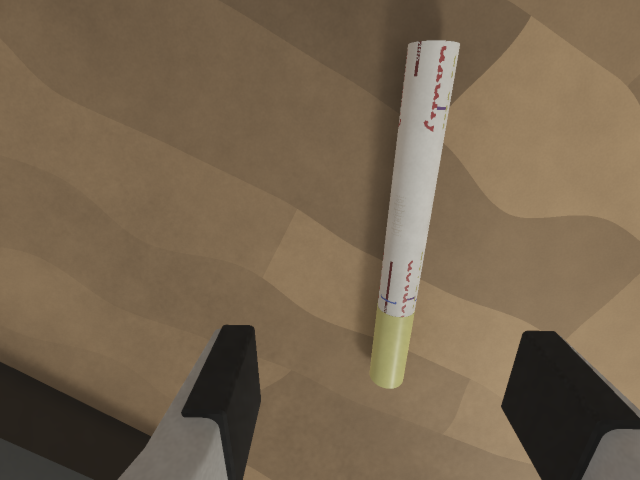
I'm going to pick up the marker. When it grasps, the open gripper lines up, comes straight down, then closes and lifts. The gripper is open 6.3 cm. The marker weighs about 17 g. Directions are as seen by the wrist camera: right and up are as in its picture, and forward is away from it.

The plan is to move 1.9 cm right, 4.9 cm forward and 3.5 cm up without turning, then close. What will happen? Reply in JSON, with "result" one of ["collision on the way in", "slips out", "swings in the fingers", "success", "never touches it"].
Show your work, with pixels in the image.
Open fingertips: [327, 233] and [486, 234]
Their height above the table: 0.8 cm
Way in: clear.
The fingers overlap it by 0.8 cm from their tips.
Width at the pads: 1.6 cm
Once gripped, the pads press on it about 5° from head-on.
Weight: about 17 g
Center of mass: [404, 244], 0.5 cm horizontally from the middle of where it's gripped
The pads can hold that.
Answer: {"result": "success"}
